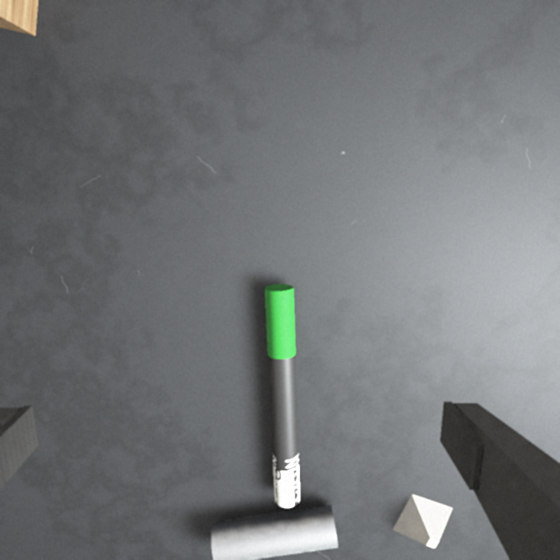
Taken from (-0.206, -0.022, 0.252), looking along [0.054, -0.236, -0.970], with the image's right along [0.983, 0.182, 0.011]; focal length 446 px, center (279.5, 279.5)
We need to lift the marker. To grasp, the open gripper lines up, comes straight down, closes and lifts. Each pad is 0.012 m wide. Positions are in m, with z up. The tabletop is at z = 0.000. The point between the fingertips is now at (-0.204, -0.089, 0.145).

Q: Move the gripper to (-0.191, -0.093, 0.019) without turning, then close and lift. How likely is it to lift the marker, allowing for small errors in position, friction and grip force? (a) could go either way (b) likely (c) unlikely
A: c
